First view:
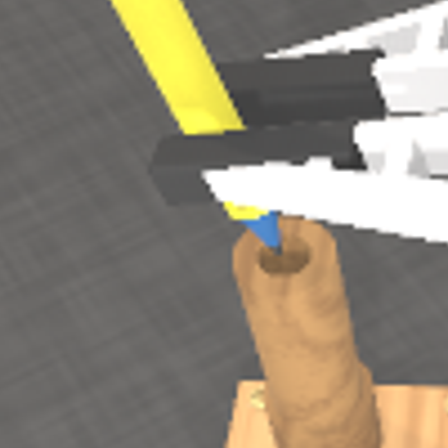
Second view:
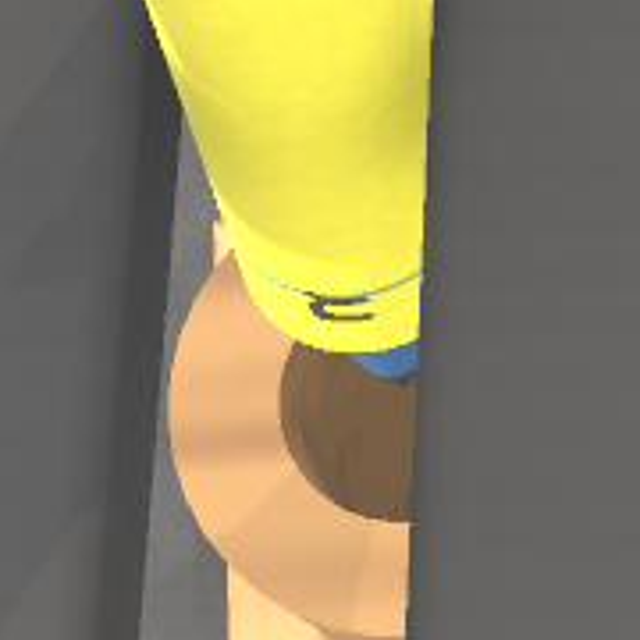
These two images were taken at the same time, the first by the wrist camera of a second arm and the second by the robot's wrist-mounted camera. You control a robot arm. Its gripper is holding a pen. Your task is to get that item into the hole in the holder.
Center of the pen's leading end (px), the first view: (280, 254)
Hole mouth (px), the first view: (284, 255)
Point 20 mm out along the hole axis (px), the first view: (264, 172)
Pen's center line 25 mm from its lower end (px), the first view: (222, 144)
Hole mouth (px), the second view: (403, 396)
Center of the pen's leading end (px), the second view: (401, 376)
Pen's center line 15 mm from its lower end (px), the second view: (354, 208)
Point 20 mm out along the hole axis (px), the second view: (312, 291)
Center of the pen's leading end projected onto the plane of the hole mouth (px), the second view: (402, 378)
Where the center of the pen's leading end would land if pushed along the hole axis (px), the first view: (280, 255)
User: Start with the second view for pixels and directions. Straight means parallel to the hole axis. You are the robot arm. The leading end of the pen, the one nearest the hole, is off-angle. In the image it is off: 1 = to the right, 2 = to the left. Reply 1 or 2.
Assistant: 2
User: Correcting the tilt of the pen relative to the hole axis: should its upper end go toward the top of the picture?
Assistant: No
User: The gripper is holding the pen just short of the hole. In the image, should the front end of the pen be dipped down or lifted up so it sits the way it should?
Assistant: up
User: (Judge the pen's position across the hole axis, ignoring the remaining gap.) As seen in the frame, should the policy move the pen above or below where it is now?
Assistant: Below
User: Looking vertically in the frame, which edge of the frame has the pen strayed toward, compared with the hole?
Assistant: The top edge
